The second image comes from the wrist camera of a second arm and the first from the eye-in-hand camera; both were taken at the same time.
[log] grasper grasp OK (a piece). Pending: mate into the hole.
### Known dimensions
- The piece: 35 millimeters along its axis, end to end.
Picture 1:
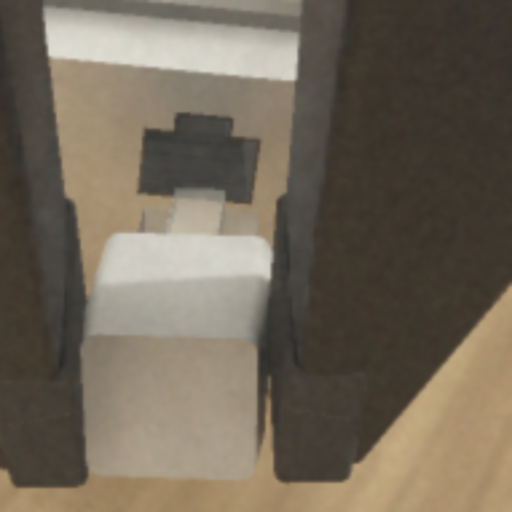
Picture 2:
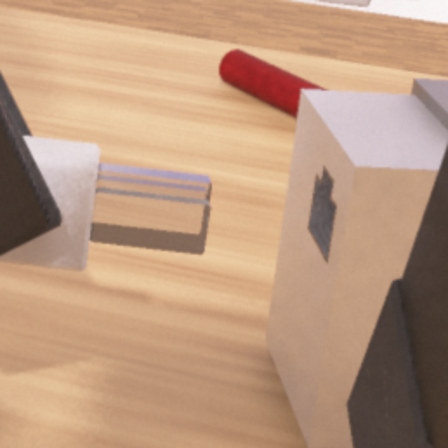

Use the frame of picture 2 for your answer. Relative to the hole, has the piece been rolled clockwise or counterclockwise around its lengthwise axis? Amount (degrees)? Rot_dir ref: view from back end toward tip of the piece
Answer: counterclockwise, 7 degrees
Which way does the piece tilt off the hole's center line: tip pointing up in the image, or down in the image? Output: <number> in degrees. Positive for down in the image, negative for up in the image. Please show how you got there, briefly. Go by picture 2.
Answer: Tip at [205, 220]
10 mm back along its center line: [130, 211]
If it were straight, that would be at [130, 217]
The difference has a component of 5.4 px up in the image
At about 7.64 px/mm, that's 5.4 / 7.64 = 0.7 mm
Its back end leans asin(0.7 / 10) = 4° that way, so its tip points down in the image
Answer: 4
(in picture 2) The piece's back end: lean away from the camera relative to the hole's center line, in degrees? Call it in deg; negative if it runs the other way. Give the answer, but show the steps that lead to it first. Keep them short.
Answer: If it were straight, the piece would be seen about 81° from end-on
It's seen about 85° from end-on
Its back end leans 85 - 81 = 4° farther from the camera, so its tip points closer to the camera
Answer: 4
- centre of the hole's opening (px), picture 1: [198, 166]
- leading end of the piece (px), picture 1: [201, 238]
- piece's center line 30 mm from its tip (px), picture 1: [175, 380]
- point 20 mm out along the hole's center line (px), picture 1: [202, 248]
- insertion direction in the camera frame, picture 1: [-0.03, -0.50, 0.86]
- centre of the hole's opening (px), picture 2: [321, 217]
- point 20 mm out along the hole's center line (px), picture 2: [172, 210]
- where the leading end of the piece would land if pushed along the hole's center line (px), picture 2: [320, 225]
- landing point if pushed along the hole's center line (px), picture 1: [198, 175]
